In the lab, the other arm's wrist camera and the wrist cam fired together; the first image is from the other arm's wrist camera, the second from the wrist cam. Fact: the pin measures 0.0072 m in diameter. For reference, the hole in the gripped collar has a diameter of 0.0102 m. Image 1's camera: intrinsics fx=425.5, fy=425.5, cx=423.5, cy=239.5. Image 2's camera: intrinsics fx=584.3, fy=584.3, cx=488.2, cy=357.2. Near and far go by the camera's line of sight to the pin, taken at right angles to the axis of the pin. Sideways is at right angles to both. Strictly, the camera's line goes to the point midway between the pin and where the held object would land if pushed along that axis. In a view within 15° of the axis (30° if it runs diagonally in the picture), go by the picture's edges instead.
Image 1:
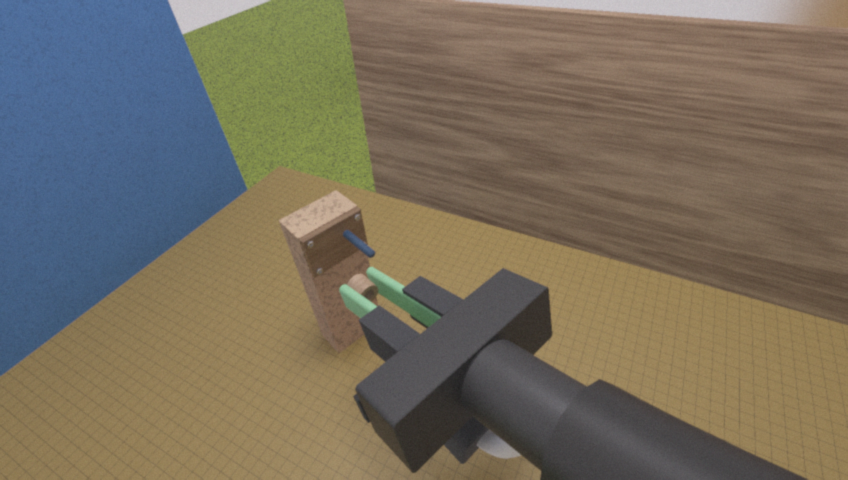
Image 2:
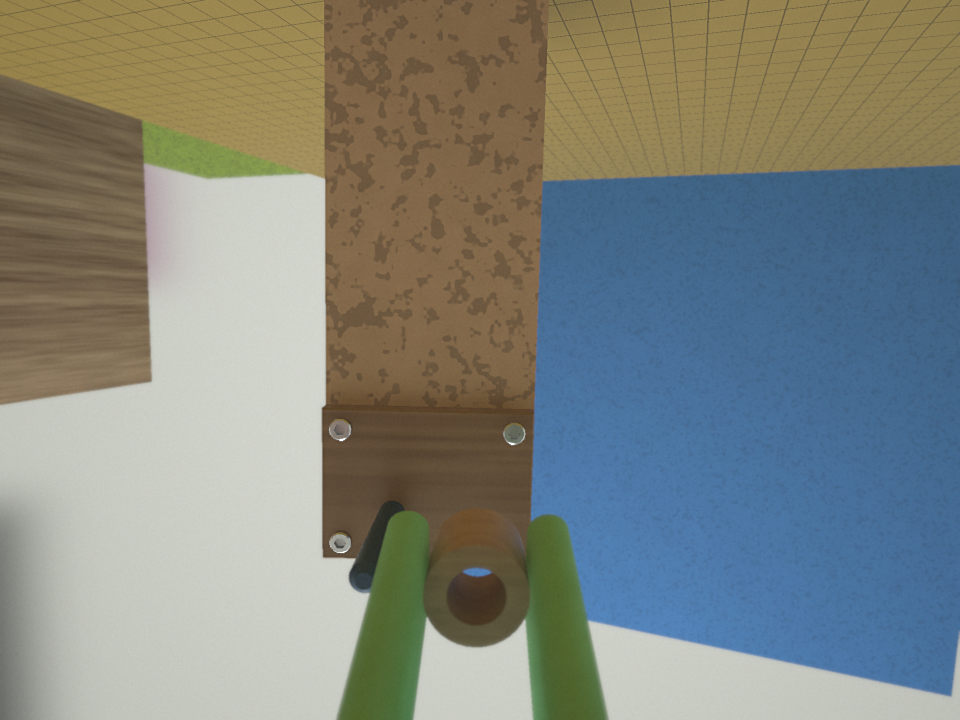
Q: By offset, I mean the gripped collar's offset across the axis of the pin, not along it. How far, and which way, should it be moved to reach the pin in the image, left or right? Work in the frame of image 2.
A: 21.1 mm left
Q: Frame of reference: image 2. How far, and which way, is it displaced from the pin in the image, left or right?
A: 21.1 mm right
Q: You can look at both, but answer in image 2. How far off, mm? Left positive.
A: -21.1 mm
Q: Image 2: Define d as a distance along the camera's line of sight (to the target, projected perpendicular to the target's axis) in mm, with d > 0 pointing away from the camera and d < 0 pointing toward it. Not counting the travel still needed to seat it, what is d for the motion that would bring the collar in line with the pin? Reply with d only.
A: 14.6
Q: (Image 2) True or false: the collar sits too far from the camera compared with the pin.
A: False
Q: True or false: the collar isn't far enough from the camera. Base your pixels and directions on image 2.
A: True
